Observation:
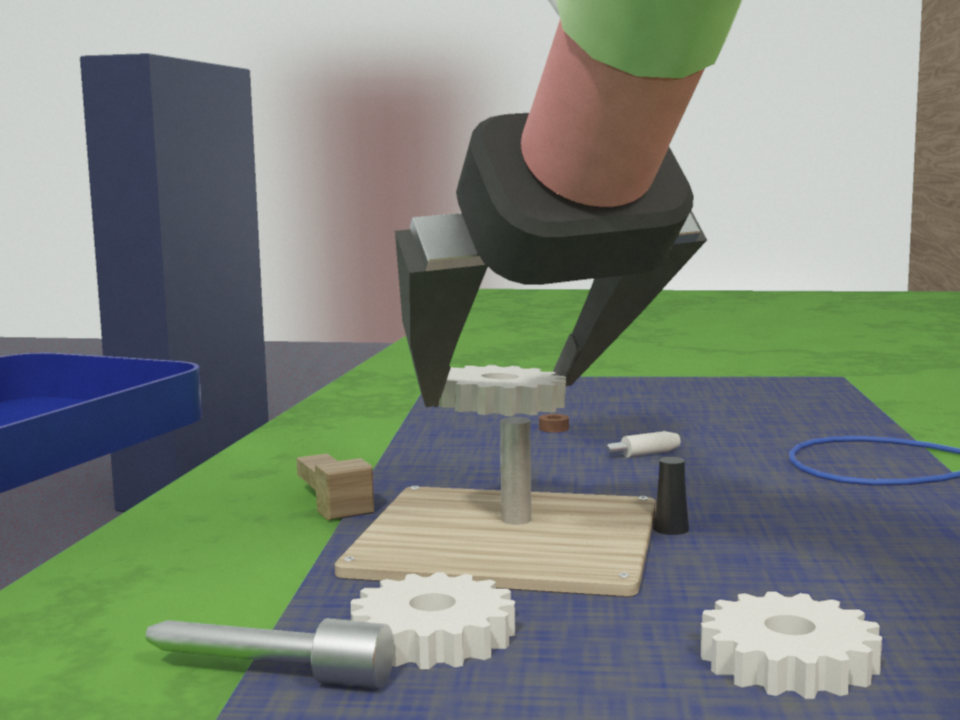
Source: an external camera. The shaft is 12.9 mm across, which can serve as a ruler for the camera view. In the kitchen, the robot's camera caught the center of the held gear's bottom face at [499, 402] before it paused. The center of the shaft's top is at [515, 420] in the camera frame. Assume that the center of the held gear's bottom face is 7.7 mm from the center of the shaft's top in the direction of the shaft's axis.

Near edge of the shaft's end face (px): [515, 424]
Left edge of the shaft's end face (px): [500, 420]
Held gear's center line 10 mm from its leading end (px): [499, 378]
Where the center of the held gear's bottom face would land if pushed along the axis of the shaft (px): [499, 420]
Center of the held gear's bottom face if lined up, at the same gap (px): [515, 402]
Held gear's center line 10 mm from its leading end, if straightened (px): [498, 379]

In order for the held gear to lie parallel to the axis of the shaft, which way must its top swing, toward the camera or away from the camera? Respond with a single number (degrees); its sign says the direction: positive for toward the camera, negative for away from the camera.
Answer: 1.6

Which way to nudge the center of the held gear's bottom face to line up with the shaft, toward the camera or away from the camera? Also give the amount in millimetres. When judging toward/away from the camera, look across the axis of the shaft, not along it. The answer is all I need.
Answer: Toward, 1.0 mm

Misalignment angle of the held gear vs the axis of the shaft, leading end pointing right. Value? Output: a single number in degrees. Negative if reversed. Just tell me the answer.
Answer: -2.8

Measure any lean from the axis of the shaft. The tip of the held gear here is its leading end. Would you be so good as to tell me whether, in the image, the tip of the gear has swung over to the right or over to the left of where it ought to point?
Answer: It has swung 2.8° over to the left.
